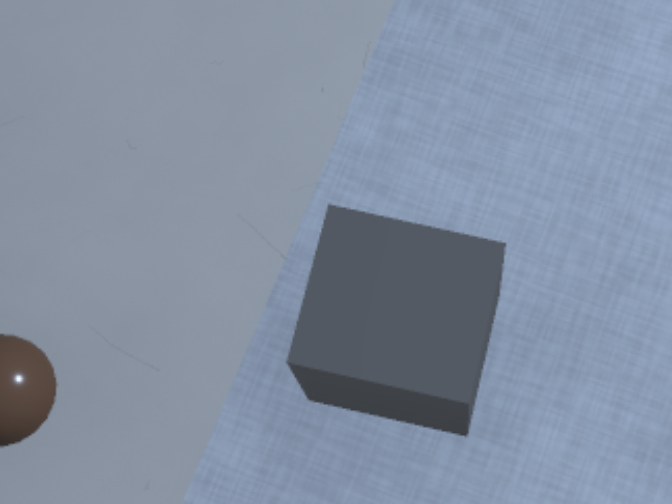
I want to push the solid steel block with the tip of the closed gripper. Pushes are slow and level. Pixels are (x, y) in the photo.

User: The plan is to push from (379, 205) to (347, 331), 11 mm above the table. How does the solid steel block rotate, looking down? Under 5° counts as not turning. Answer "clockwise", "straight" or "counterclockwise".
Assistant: counterclockwise
